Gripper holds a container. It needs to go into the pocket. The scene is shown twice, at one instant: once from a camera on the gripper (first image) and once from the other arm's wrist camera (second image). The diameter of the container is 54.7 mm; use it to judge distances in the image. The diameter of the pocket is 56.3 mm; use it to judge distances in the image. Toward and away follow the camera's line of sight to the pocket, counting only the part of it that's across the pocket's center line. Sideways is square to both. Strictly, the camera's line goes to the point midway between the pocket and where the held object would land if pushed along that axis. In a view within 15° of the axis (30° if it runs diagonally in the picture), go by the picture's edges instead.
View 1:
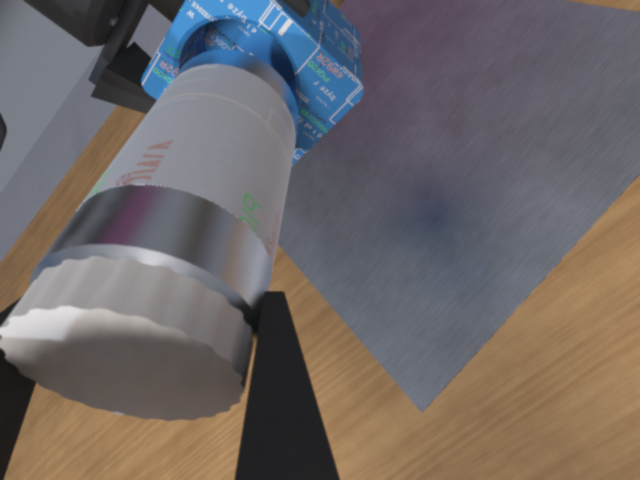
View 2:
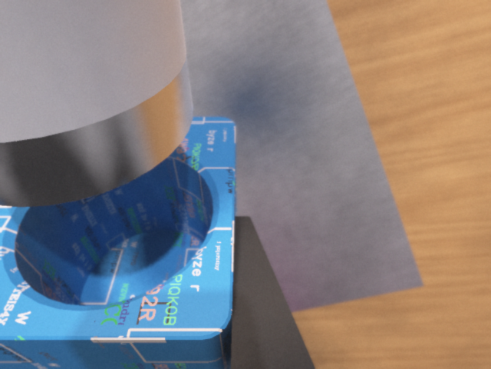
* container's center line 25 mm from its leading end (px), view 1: (223, 144)
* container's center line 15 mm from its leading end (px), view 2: (54, 65)
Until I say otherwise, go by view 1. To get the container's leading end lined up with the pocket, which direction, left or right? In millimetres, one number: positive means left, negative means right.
4.5
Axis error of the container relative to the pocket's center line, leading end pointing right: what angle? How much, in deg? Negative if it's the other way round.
0
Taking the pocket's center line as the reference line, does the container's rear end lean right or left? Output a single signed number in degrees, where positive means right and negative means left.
0
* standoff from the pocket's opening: 26.4 mm
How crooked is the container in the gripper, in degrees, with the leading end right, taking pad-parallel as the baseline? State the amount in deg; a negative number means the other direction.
4
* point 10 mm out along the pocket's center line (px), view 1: (232, 94)
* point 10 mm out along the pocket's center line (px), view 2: (106, 184)
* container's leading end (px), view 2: (81, 125)
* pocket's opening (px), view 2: (117, 208)
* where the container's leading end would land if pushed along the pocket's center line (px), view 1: (246, 86)
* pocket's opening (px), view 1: (237, 84)
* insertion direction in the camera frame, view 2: [0.00, 0.70, 0.72]
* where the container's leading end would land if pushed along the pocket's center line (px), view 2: (113, 198)
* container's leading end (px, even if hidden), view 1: (236, 113)
